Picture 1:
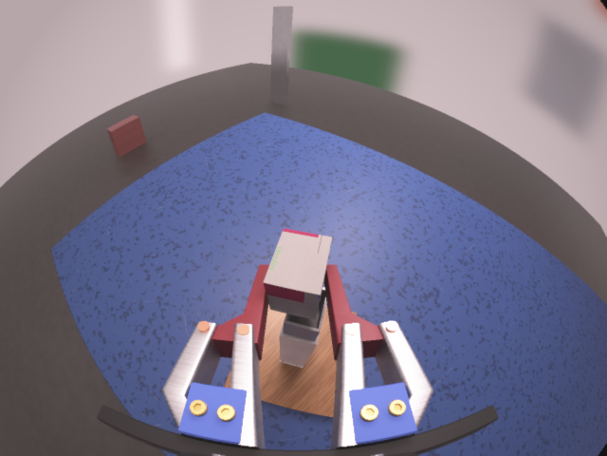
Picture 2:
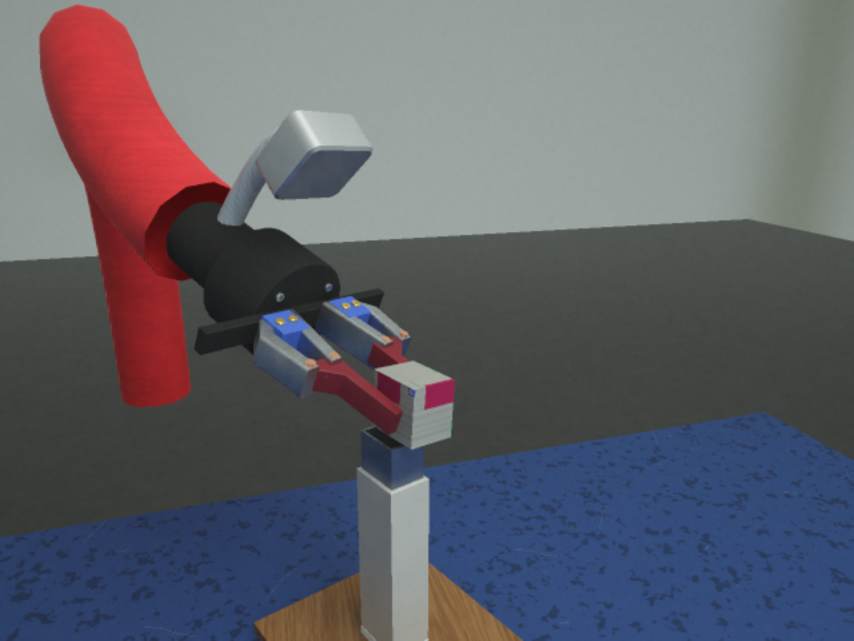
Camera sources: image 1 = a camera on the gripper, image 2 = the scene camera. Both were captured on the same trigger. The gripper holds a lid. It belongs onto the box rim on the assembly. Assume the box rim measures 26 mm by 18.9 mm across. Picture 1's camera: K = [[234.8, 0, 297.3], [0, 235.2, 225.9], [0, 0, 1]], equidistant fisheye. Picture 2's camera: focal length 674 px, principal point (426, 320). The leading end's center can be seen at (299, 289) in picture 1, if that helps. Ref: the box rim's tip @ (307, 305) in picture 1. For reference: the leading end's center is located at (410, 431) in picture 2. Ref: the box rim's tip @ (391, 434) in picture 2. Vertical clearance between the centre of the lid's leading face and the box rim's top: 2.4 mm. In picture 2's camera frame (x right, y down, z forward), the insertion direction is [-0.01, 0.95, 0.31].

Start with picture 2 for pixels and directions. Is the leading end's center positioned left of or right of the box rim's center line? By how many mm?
Right, 9.1 mm

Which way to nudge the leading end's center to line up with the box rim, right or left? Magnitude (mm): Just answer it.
Left, 9.1 mm

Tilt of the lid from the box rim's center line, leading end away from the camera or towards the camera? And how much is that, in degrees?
Towards, 2 degrees

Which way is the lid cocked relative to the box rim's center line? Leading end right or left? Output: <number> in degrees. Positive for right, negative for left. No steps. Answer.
-3

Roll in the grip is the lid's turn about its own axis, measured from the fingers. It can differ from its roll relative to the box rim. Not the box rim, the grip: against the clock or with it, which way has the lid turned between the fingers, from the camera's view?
with

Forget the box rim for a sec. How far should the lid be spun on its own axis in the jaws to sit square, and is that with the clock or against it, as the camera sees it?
14 degrees against the clock

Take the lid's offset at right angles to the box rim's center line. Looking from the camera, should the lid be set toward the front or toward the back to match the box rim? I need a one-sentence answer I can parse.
It should be set toward the back.

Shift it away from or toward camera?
Away

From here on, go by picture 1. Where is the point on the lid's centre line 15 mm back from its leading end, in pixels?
(299, 275)

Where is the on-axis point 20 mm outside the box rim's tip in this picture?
(312, 288)

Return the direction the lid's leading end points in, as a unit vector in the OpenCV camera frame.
[0.00, 0.68, 0.73]

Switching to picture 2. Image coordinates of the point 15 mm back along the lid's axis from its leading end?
(412, 402)

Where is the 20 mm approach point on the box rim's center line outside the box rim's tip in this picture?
(391, 396)

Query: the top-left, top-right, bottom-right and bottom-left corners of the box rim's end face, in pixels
(360, 430), (392, 419), (424, 439), (391, 450)

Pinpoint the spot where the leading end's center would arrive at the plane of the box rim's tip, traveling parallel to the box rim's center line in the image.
(410, 436)

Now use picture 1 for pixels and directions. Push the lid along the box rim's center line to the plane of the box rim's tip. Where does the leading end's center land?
(299, 291)

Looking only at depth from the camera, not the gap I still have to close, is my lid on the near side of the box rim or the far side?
It's on the far side.

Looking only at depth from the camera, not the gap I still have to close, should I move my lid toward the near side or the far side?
Toward the near side.
